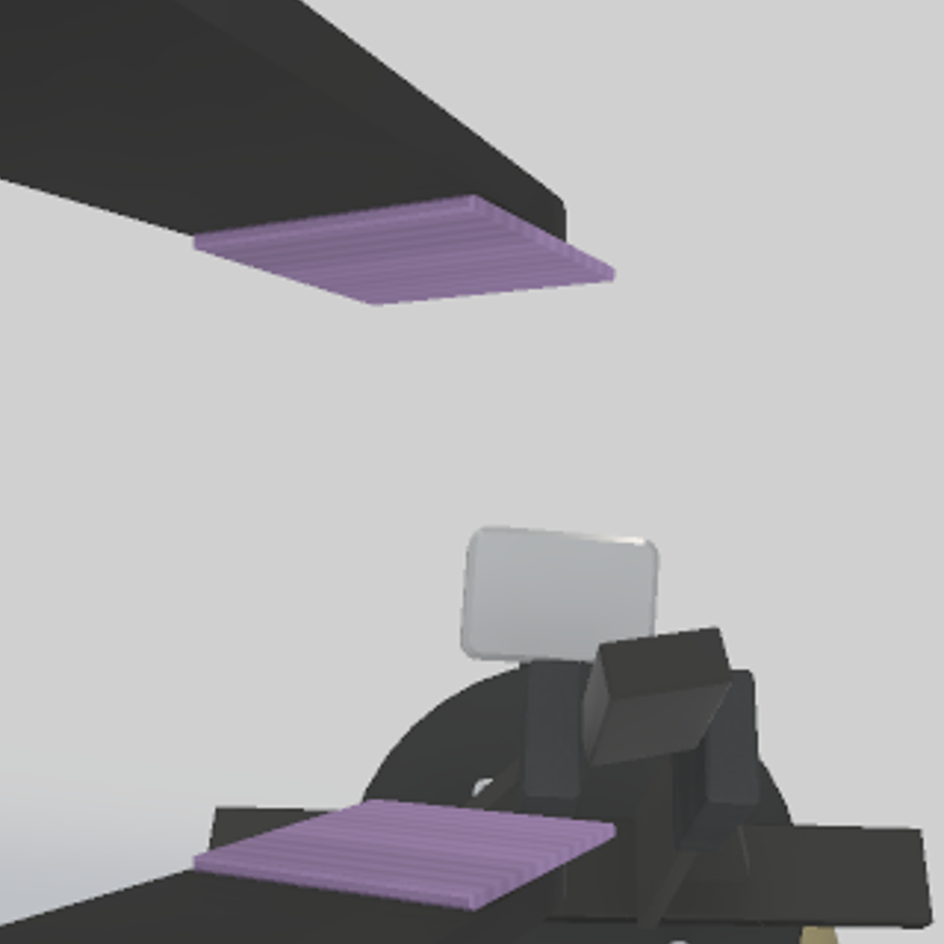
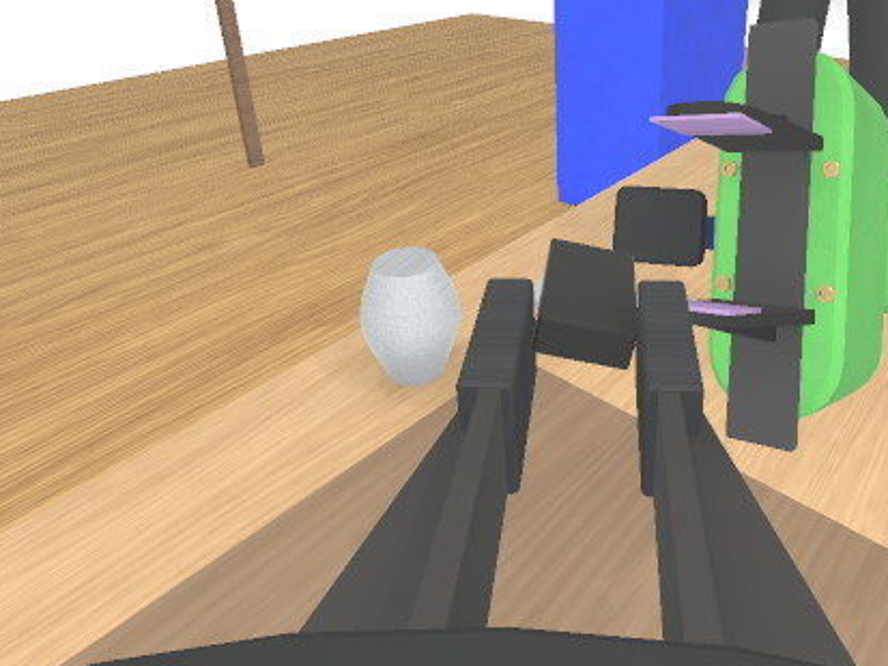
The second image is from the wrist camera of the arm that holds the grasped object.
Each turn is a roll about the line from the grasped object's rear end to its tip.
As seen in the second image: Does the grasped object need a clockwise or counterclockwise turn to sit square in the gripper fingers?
counterclockwise
